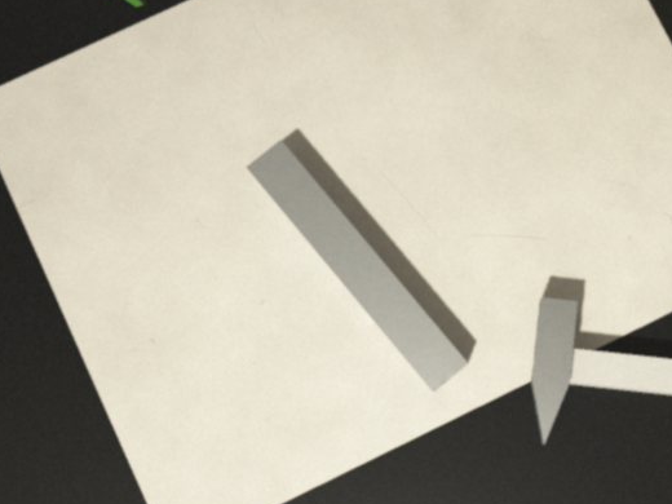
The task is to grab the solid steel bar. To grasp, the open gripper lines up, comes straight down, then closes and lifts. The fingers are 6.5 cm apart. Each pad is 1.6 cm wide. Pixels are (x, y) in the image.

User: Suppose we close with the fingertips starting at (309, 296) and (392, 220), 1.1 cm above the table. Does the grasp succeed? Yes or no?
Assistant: Yes
